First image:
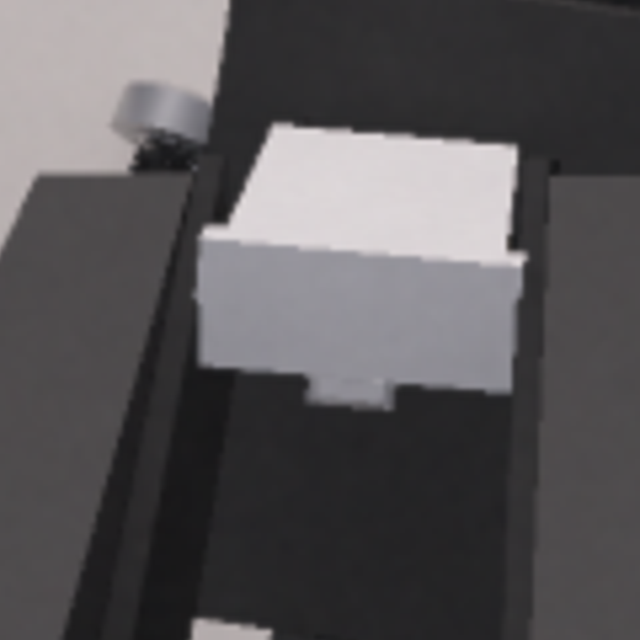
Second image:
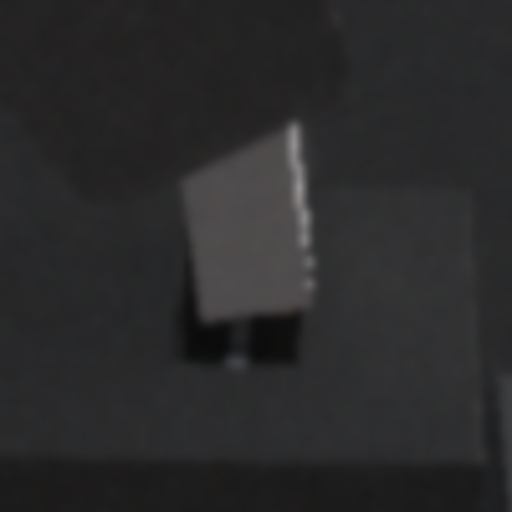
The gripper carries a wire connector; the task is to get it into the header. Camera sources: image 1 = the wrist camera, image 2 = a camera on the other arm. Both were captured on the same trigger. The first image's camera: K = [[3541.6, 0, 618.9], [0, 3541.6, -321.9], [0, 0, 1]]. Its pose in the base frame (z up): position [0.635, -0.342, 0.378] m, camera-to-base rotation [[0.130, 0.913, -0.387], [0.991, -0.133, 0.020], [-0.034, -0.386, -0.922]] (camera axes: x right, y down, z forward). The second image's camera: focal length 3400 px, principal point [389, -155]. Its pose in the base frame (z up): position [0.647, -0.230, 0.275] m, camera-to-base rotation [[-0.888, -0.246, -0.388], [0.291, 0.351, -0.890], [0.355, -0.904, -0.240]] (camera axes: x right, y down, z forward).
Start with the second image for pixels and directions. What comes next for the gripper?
Swing the wire connector's tail end 7° right, pivoting on its tip. Roll it 4° clockwise, as seen from its tail end. Move the wire connector 1 mm left and 1 mm toward the camera. Then guide it straight in.
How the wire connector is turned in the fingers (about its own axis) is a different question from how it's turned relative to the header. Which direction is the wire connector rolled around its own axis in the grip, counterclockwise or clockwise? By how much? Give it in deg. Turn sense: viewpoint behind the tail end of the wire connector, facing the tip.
5° clockwise
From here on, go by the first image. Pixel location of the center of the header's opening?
[424, 197]
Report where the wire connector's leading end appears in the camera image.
[392, 183]
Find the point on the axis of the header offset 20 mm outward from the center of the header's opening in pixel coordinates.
[403, 251]
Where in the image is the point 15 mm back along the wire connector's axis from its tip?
[369, 266]
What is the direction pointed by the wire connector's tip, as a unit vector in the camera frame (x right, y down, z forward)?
[0.00, -0.08, 1.00]
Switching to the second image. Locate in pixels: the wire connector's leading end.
[253, 254]
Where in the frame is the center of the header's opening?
[239, 294]
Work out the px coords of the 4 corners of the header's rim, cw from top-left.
[184, 227], [305, 229], [299, 366], [168, 364]
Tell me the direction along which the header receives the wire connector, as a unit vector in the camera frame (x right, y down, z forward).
[-0.02, 0.93, 0.36]
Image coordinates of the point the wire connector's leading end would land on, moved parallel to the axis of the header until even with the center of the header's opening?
[253, 277]
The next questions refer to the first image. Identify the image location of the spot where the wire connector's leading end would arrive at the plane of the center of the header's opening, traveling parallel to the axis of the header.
[393, 181]
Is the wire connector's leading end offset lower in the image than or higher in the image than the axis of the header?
Higher
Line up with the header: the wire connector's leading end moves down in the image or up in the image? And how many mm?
1 mm down
